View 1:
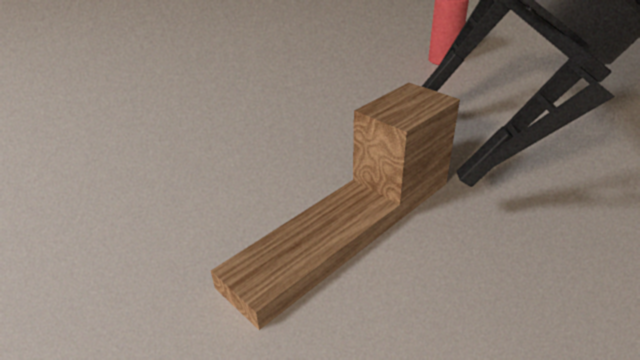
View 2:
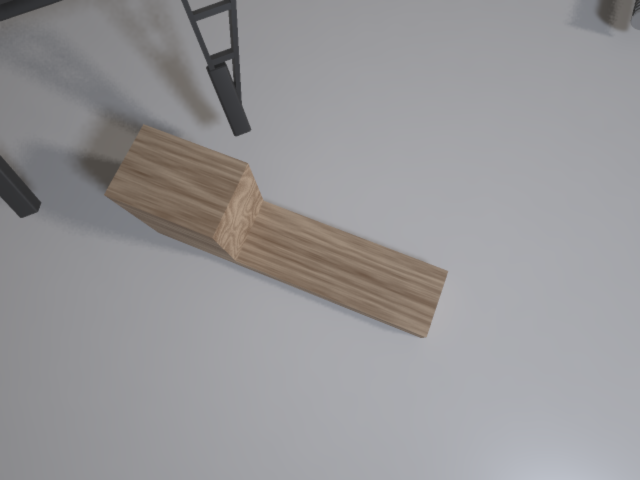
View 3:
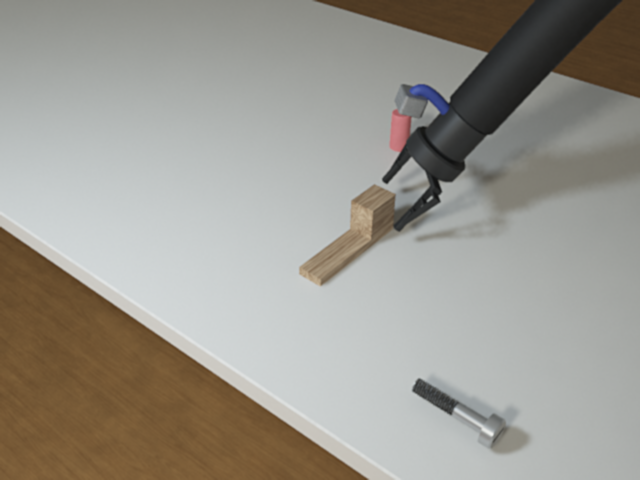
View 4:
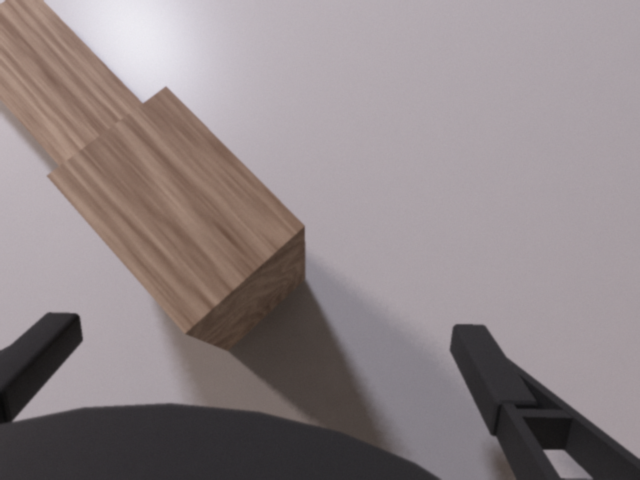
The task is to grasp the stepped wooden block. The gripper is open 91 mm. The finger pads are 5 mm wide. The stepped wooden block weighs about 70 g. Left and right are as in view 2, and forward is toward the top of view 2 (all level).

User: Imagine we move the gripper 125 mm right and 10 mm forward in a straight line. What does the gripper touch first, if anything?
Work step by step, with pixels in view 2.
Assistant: Path of the gripper's tip: (139, 169) to (415, 148)
Height above the table: 29 mm to 29 mm
After 43 mm, a finger hits the stepped wooden block at (137, 203).
Answer: The stepped wooden block
